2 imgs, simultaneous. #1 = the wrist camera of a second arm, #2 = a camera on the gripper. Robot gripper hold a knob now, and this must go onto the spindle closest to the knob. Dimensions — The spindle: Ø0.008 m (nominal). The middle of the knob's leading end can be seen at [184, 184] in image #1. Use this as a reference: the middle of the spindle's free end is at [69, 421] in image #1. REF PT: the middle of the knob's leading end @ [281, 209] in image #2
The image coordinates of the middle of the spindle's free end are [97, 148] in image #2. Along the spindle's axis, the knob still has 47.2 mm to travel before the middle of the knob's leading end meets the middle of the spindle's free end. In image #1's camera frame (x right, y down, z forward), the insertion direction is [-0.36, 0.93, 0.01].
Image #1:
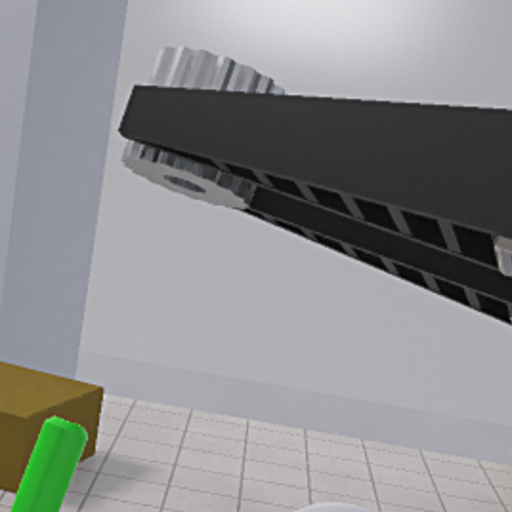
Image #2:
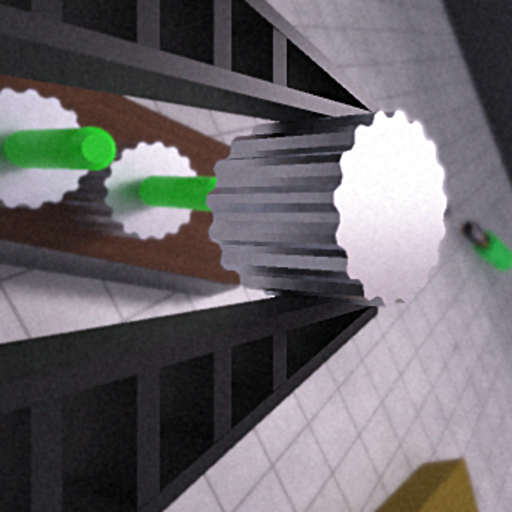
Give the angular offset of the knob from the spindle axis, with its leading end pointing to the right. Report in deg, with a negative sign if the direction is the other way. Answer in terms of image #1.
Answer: 1.4

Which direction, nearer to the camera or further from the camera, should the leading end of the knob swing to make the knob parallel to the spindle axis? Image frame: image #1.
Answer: Nearer

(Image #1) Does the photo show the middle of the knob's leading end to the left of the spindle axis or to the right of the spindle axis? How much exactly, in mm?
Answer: 3.8 mm right

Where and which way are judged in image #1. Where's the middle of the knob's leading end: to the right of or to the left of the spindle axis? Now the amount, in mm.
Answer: 3.8 mm right

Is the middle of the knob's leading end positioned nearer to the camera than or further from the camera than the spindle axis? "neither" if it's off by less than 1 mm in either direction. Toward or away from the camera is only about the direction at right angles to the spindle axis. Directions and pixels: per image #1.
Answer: Further

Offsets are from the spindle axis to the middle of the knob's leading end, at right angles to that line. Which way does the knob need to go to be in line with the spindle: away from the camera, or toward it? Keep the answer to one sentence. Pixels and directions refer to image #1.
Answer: It needs to go toward the camera.
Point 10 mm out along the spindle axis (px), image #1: [90, 367]
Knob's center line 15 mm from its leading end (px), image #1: [213, 104]
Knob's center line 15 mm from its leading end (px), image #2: [365, 209]
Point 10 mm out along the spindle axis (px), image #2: [129, 148]
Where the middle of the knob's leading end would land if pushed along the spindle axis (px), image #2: [93, 196]
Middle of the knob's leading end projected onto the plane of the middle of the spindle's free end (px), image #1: [89, 429]

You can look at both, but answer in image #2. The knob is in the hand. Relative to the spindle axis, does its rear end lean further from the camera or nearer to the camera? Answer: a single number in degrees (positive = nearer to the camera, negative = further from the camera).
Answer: -0.4

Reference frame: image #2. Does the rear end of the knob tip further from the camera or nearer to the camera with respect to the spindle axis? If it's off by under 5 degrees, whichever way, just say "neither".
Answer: neither
